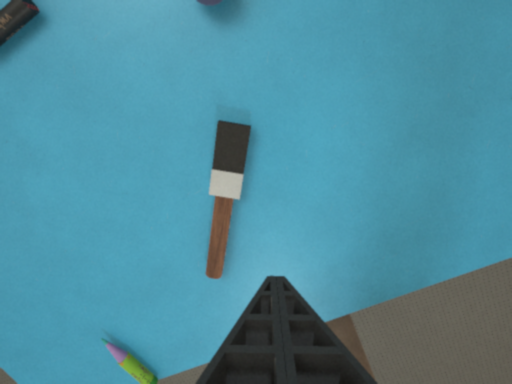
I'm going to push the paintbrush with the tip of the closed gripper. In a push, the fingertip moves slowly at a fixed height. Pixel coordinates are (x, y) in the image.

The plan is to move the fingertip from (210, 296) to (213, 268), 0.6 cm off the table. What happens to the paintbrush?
It slides along with almost no turn.
